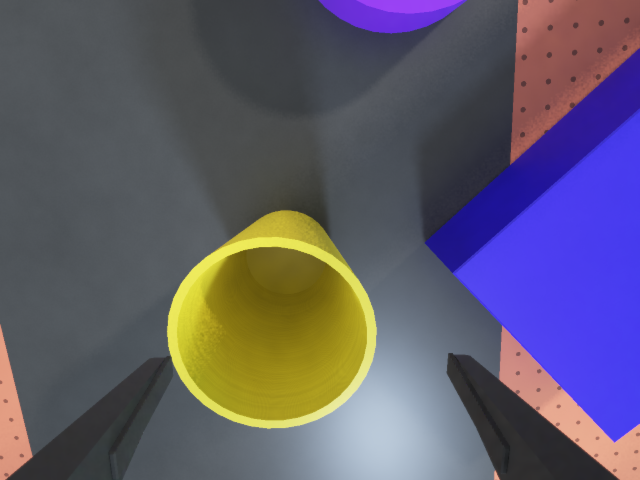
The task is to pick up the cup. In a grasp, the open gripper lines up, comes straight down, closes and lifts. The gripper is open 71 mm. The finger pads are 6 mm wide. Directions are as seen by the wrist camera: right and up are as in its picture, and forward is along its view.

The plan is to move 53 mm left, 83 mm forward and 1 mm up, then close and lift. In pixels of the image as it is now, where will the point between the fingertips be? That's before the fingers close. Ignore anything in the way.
(193, 310)

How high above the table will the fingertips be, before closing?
81 mm

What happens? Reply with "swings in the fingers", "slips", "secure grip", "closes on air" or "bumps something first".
secure grip
